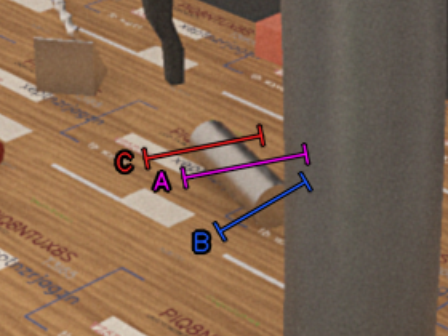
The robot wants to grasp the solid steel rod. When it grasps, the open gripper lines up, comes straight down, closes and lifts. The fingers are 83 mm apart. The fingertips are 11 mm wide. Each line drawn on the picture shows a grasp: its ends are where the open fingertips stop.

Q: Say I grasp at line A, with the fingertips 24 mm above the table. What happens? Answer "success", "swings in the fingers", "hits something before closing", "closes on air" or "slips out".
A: slips out
